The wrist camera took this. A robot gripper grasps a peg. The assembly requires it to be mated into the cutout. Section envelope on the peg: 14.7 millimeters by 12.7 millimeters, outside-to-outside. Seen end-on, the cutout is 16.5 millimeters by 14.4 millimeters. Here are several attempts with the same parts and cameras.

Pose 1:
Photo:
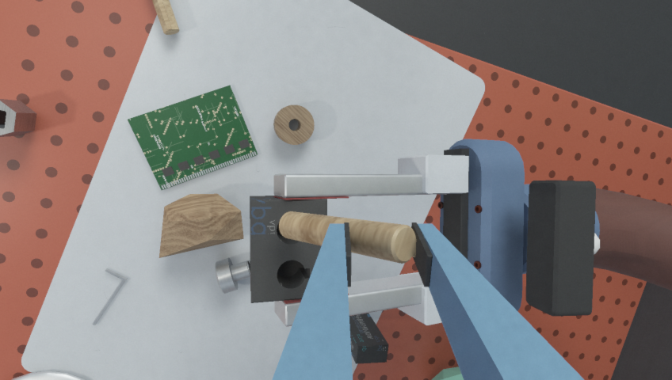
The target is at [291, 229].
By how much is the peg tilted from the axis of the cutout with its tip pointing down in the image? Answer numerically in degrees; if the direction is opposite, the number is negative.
0
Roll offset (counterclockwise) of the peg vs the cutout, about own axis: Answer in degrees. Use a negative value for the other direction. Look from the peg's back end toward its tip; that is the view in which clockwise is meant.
-29

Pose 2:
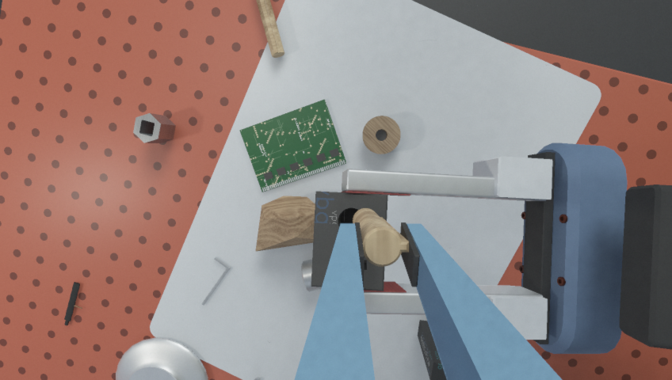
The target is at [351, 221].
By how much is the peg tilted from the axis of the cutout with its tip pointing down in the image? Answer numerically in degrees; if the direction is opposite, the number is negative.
-4
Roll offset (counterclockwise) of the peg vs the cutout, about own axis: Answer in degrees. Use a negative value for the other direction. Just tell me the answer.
3

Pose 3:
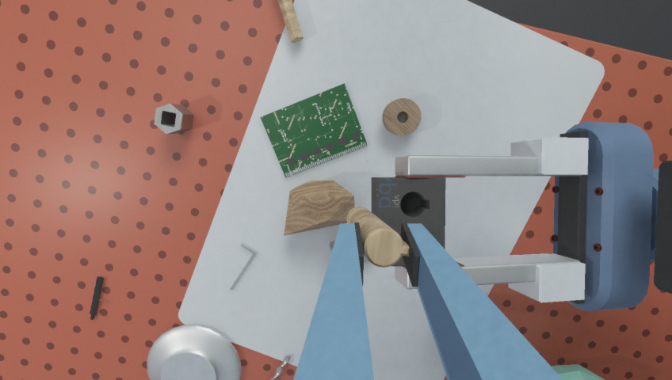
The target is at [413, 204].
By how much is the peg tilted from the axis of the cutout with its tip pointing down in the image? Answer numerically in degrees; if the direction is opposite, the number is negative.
-1
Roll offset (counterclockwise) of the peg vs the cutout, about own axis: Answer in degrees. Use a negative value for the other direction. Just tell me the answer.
-9

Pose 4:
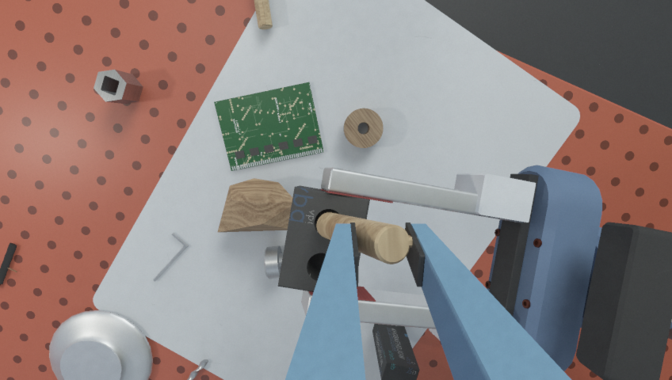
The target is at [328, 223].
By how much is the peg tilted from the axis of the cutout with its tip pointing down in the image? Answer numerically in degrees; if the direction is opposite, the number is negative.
1
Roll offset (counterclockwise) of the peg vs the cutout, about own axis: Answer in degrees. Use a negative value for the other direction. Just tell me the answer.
13

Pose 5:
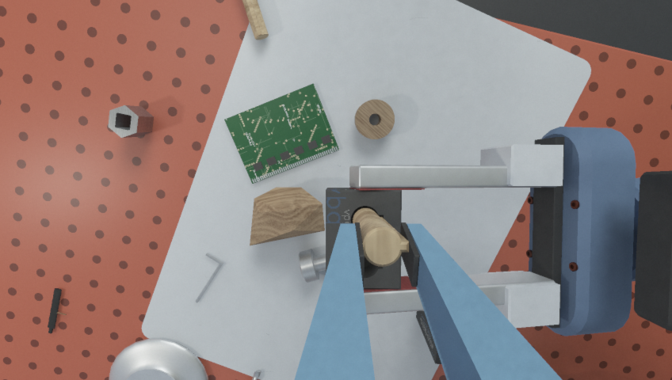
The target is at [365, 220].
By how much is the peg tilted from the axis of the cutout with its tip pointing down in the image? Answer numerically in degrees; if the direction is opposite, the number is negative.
0
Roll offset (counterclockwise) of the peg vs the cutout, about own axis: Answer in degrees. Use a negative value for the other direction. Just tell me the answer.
0

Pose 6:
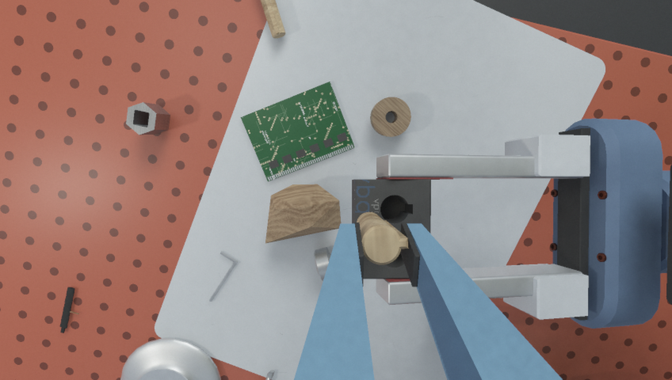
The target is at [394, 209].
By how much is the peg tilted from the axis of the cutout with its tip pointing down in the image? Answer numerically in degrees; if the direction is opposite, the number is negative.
1
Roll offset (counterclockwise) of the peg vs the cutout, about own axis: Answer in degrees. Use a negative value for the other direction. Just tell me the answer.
4

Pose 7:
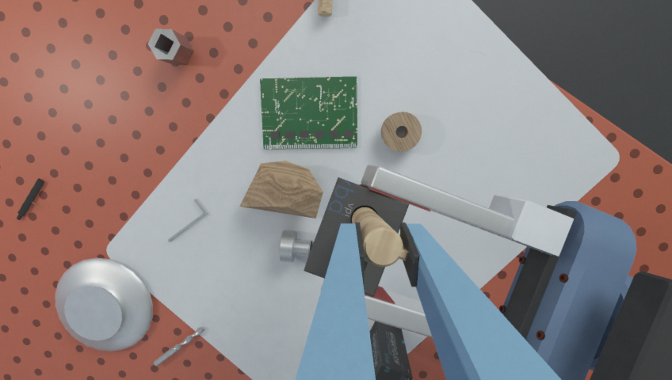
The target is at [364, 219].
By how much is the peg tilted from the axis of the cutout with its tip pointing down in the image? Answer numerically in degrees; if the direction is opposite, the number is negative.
0
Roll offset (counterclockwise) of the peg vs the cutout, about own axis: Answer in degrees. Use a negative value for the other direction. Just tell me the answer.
0

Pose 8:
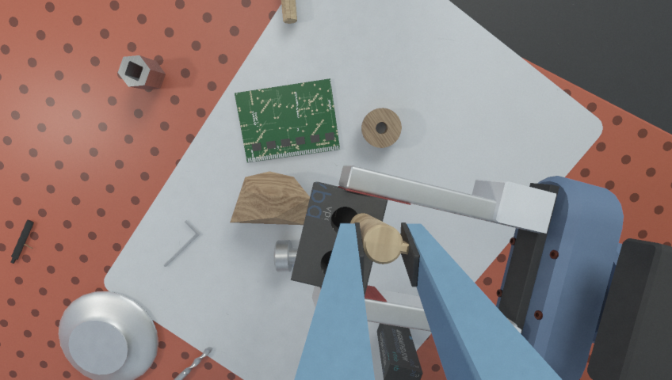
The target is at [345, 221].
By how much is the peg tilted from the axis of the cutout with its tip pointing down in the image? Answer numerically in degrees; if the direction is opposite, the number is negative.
3
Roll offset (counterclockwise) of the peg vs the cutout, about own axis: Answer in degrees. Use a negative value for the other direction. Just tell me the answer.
2
